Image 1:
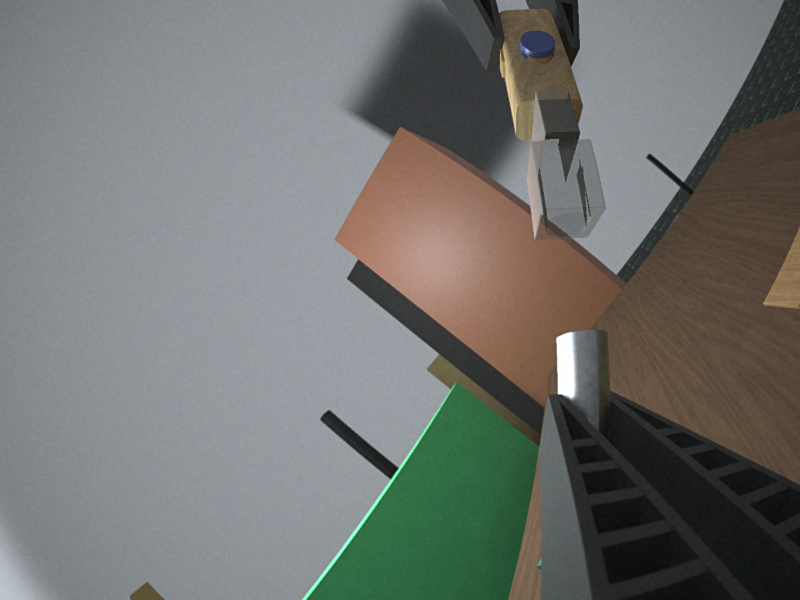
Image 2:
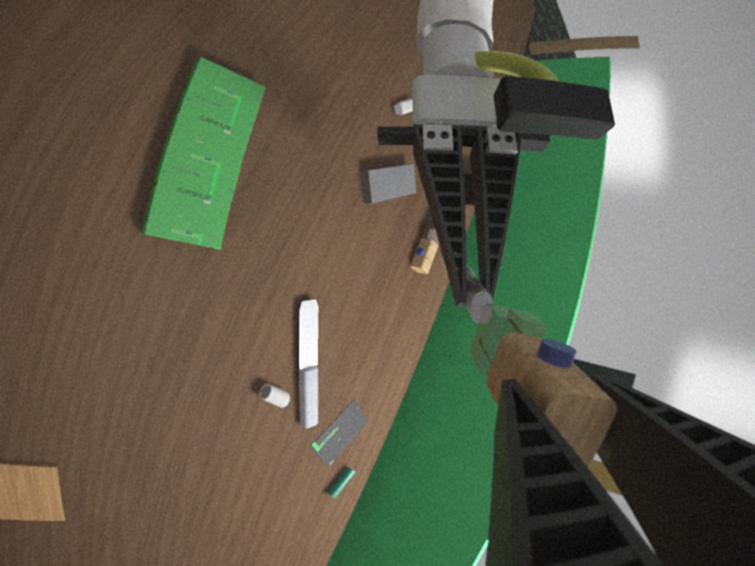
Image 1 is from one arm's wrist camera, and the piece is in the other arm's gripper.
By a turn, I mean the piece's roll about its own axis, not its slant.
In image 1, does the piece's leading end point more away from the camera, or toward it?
toward

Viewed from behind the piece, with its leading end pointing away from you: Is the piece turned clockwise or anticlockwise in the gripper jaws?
clockwise
